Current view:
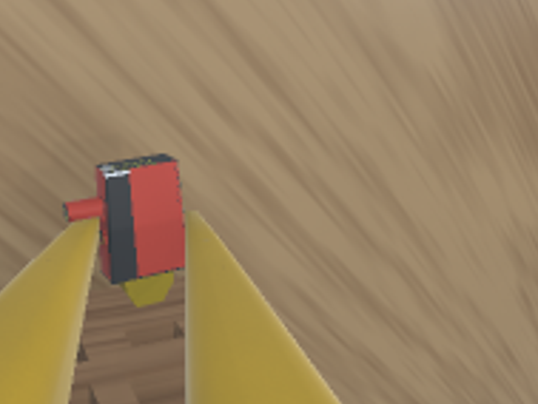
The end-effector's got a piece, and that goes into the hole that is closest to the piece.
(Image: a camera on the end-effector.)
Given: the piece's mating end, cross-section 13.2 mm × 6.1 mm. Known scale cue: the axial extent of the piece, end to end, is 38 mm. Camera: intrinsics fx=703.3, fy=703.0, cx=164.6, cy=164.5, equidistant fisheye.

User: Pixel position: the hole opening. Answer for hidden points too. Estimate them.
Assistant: (154, 332)
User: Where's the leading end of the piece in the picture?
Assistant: (147, 301)
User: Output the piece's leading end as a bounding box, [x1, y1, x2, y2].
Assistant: [132, 296, 162, 307]
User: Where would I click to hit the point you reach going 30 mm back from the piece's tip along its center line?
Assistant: (138, 194)
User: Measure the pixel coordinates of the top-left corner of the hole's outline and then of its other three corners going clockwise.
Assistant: (122, 329), (174, 319), (185, 336), (131, 346)
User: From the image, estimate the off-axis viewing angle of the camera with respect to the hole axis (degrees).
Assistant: 53°
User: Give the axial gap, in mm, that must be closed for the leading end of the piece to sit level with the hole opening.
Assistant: 7.6 mm
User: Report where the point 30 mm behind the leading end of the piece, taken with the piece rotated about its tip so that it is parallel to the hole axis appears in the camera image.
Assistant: (151, 200)
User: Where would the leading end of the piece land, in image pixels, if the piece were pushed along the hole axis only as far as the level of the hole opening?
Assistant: (146, 325)
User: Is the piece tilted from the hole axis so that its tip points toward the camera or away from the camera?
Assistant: Toward
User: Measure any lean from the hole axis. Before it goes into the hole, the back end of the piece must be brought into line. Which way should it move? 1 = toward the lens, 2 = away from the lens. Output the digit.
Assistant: 1
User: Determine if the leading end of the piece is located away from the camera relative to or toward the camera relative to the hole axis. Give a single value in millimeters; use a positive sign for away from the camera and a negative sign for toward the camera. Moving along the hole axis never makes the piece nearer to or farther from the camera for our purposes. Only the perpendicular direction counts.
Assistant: +3.5
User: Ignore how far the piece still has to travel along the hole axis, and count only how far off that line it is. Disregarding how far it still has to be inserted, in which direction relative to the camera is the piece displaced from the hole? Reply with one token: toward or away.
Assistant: away
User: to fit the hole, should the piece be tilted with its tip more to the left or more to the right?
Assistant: left
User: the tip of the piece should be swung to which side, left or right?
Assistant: left
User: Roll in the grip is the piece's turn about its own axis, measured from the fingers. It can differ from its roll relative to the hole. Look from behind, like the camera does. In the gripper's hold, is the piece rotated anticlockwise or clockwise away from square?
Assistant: It's rotated anticlockwise by 24 degrees.
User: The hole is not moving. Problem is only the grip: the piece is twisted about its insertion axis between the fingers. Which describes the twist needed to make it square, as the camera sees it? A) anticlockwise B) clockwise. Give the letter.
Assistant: B
